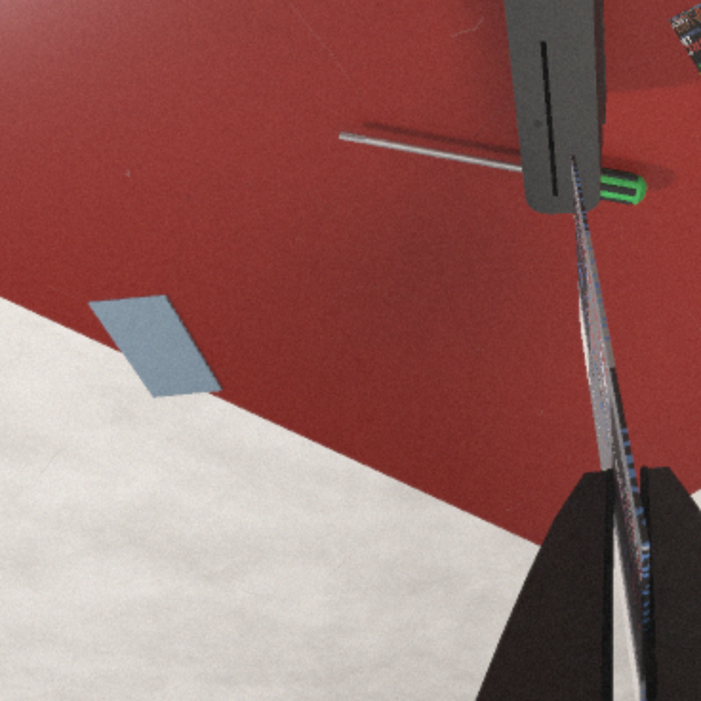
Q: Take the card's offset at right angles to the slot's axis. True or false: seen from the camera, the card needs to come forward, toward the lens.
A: True

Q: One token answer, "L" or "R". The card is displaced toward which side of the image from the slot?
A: R

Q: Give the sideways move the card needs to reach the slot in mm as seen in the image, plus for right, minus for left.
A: -11.2 mm

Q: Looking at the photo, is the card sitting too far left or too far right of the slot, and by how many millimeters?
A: Too far right, 11.2 mm

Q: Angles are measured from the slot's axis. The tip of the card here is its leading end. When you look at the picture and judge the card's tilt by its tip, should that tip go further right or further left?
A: The tip should go further right.

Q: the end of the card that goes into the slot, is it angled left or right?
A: left

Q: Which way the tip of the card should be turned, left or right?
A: It should be turned to the right.
